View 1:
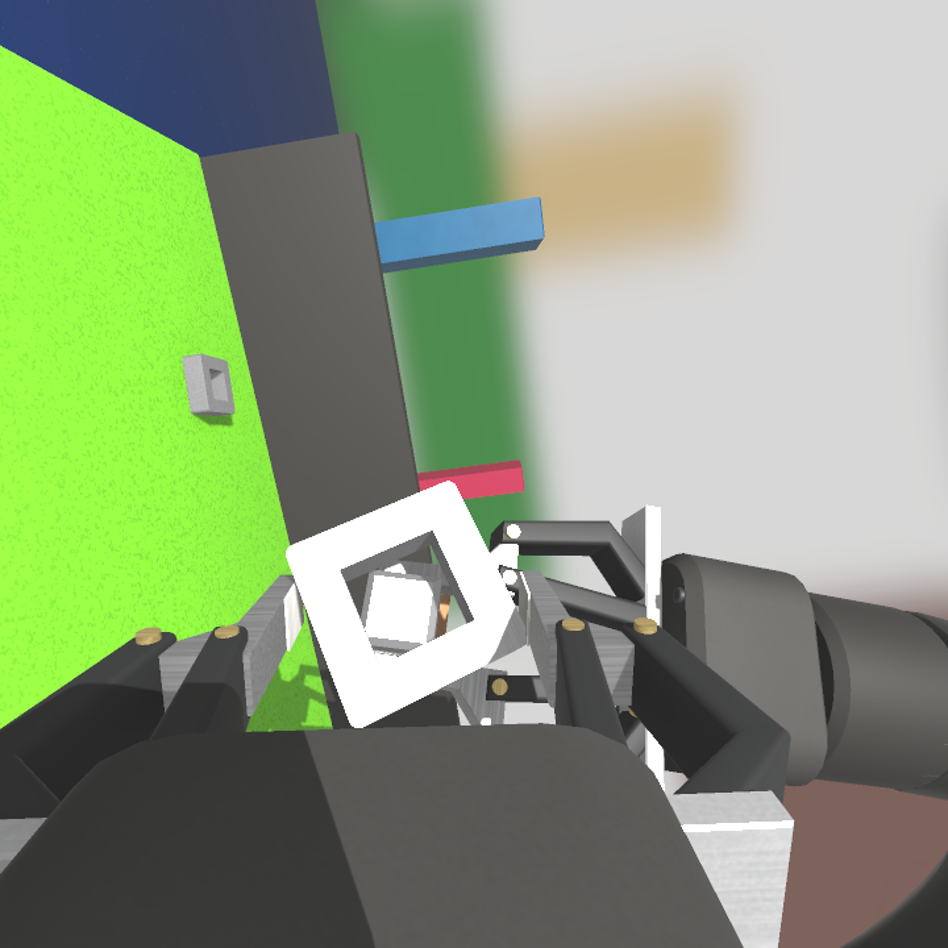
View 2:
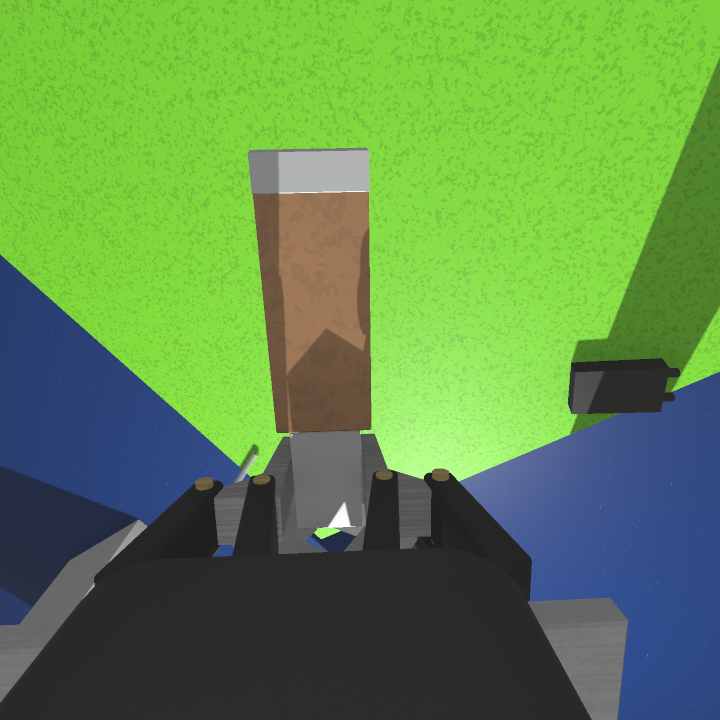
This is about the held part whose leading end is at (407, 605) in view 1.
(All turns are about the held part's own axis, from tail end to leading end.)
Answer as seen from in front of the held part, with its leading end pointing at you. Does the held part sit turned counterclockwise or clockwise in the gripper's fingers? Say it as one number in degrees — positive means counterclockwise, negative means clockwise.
-24.3
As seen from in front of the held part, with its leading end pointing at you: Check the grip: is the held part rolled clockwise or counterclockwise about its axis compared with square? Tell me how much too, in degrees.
clockwise, 24.3°
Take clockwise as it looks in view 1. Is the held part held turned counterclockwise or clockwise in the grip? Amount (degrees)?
counterclockwise, 24.3°
